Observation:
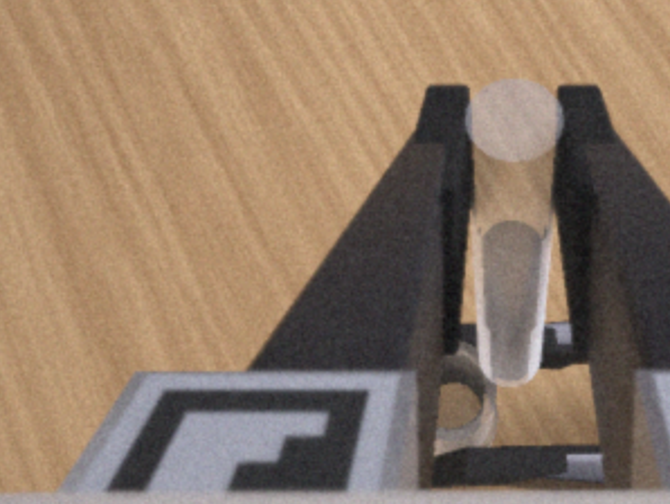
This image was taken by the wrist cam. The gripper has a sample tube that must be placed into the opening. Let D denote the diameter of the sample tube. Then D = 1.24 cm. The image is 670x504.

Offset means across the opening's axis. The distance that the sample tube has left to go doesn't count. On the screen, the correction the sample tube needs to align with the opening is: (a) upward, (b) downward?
(b) downward

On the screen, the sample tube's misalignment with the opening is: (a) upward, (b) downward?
(a) upward

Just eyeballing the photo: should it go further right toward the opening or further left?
It should go further left.

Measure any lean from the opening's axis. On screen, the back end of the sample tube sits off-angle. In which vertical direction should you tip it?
Down

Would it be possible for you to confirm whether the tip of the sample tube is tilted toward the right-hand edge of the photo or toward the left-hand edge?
It is tilted toward the right-hand edge.
